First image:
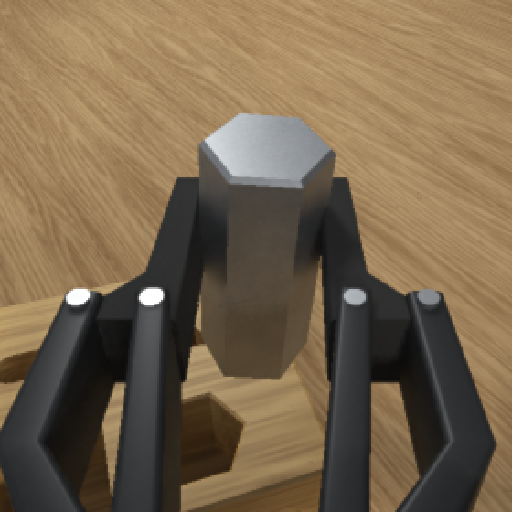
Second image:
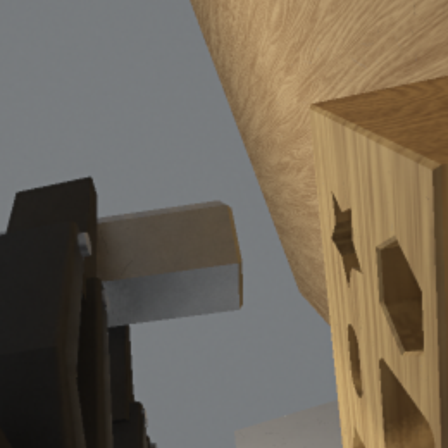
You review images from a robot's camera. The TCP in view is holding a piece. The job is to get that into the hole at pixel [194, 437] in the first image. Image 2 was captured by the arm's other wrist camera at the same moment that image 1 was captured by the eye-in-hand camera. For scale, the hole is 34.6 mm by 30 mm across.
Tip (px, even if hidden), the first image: (254, 342)
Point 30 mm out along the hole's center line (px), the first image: (186, 383)
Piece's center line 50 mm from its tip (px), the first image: (262, 217)
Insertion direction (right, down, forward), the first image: [-0.02, 0.77, 0.64]
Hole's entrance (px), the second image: (398, 297)
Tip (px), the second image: (233, 252)
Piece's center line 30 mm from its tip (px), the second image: (123, 267)
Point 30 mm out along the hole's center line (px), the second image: (286, 315)
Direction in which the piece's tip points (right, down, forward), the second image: [0.99, -0.14, -0.08]
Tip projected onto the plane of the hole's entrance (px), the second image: (395, 223)
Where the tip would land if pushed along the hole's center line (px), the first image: (256, 420)

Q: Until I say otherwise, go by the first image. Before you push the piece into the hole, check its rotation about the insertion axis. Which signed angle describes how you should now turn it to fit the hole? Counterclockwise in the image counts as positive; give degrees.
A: +19°

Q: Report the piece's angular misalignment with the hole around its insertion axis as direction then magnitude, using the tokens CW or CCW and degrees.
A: CW 19

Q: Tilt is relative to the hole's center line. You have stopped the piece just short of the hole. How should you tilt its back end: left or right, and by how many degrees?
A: Left, 4°

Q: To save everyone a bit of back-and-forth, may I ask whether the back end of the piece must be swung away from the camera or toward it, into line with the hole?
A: Away

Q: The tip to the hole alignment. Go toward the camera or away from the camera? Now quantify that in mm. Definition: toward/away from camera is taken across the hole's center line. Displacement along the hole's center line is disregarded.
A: Toward, 3 mm

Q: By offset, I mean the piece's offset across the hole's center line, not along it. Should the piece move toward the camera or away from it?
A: toward

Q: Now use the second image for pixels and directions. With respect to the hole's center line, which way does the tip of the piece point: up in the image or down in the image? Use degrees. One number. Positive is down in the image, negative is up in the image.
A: 2

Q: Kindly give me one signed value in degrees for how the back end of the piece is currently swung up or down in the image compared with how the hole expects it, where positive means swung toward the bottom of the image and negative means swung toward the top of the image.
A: -2°
